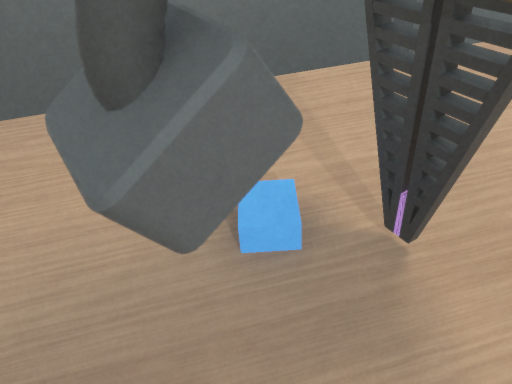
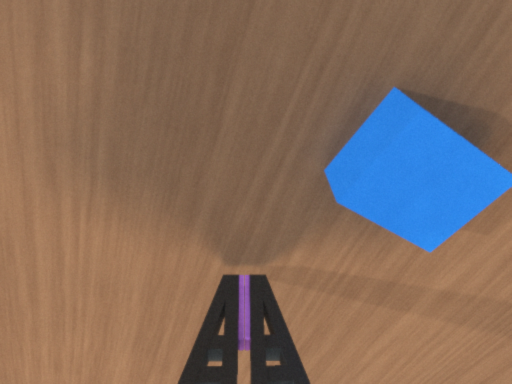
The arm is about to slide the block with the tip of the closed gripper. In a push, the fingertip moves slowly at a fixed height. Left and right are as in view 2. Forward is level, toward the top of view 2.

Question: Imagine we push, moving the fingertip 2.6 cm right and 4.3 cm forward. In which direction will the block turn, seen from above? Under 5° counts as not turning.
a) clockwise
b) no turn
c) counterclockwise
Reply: a
